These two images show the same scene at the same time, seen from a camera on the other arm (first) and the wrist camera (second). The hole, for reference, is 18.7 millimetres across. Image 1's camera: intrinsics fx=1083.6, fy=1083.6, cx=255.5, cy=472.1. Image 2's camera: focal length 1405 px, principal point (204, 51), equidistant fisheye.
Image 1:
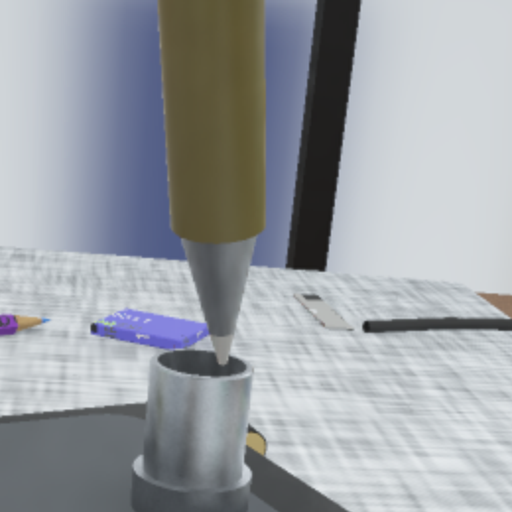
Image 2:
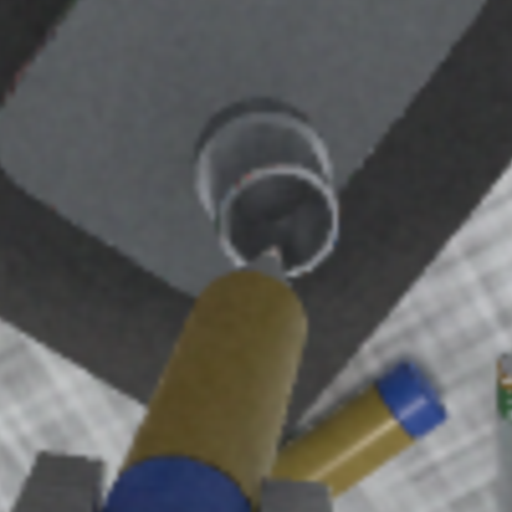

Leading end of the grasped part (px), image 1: (222, 362)
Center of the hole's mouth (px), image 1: (202, 362)
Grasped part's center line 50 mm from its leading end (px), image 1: (214, 118)
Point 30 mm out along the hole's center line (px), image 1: (215, 217)
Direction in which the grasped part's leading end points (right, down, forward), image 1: [0.01, 0.82, 0.58]
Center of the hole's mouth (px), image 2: (279, 223)
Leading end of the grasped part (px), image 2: (273, 252)
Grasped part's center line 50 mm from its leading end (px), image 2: (228, 382)
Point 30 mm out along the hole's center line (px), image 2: (305, 297)
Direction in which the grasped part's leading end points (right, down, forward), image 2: [0.18, -0.24, 0.95]
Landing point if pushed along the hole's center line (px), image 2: (273, 249)
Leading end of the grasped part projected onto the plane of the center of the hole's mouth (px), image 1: (222, 368)
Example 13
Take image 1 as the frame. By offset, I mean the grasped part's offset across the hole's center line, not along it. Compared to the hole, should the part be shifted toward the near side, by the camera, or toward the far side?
Toward the far side, 2.8 mm.
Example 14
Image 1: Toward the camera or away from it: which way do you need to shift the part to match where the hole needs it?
Away
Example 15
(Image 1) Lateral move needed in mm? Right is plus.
-4.2 mm
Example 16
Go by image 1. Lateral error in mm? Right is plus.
4.2 mm
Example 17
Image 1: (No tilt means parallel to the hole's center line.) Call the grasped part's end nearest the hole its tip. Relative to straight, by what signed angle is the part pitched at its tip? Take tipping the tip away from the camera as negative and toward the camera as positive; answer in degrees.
-13.3°
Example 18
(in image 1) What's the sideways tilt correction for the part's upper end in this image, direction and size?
Right, 6.7°
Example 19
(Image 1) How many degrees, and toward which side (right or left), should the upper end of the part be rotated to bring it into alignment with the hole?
6.7° to the right
